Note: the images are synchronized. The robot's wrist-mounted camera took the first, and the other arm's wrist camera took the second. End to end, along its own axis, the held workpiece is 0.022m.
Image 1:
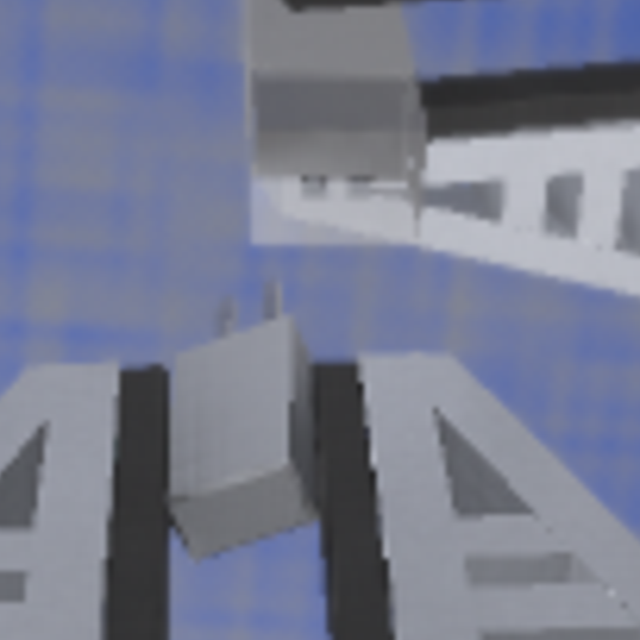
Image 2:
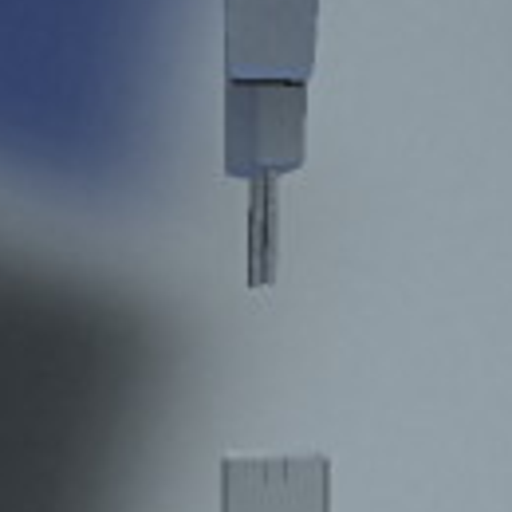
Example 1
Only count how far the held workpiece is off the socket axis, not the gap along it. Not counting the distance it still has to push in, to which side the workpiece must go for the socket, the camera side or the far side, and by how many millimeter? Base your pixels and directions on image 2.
To the camera side, 5.1 mm.
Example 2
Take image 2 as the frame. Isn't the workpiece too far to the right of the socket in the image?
No
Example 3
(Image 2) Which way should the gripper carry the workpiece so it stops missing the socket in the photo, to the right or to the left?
It should carry it to the right.
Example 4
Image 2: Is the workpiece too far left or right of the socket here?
left
